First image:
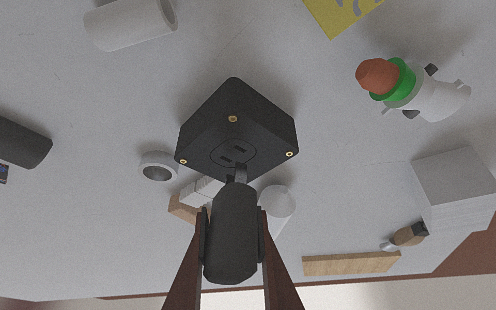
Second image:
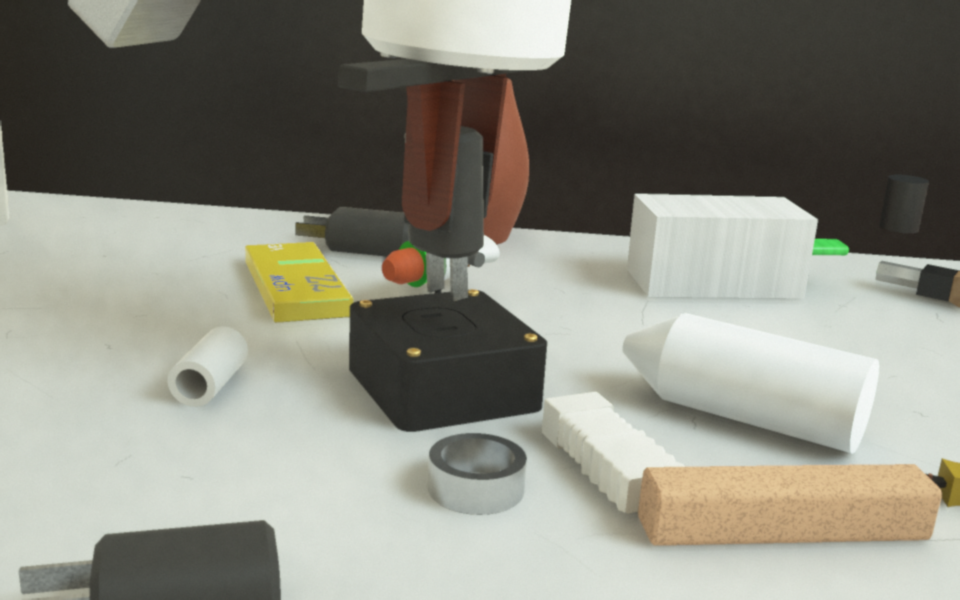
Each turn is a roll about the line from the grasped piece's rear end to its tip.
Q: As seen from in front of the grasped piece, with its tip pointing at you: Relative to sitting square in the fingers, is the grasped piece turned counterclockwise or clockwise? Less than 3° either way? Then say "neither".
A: counterclockwise

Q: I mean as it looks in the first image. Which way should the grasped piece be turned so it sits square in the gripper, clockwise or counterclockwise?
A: counterclockwise
